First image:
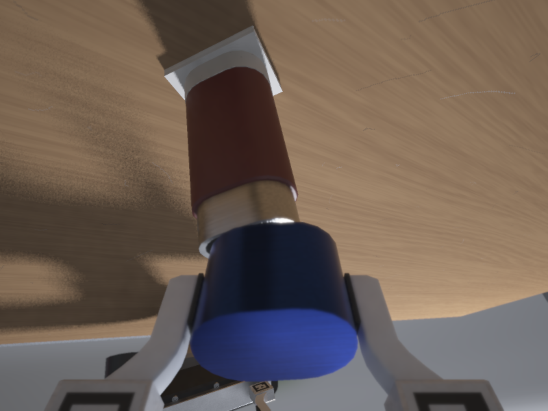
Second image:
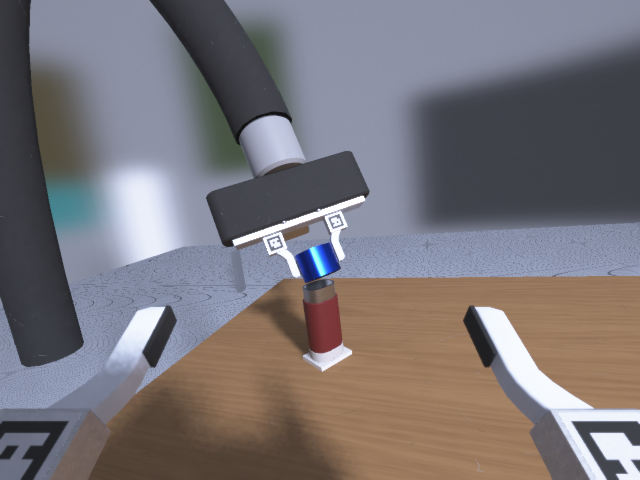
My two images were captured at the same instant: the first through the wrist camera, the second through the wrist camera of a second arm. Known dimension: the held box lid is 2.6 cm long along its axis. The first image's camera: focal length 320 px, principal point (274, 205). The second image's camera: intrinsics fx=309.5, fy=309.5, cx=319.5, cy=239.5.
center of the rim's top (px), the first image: (251, 242)
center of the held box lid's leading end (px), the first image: (273, 260)
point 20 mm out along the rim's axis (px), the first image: (262, 312)
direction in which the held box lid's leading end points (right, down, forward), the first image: [0.00, -0.60, 0.80]
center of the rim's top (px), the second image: (318, 284)
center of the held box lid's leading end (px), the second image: (323, 276)
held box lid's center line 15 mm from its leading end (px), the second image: (317, 261)
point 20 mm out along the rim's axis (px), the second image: (315, 263)
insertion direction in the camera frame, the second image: [0.12, 0.97, 0.19]
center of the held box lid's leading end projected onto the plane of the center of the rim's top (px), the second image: (324, 283)
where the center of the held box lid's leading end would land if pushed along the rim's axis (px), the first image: (270, 239)
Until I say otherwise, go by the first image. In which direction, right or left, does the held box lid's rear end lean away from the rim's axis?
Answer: left
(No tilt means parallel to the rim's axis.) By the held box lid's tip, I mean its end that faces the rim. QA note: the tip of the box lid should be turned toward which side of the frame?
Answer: Left
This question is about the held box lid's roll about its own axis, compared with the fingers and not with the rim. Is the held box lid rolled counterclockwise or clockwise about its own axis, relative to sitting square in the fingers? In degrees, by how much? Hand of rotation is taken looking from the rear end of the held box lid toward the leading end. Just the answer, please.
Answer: 6° counterclockwise
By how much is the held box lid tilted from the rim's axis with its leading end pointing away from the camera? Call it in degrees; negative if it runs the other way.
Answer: 24
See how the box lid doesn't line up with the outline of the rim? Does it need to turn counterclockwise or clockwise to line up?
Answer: counterclockwise
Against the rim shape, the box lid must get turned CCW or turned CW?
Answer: CCW
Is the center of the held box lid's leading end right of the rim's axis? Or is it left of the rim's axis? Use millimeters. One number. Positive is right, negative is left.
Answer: 5.5
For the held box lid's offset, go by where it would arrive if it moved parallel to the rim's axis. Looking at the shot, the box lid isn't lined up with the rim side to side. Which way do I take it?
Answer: Left
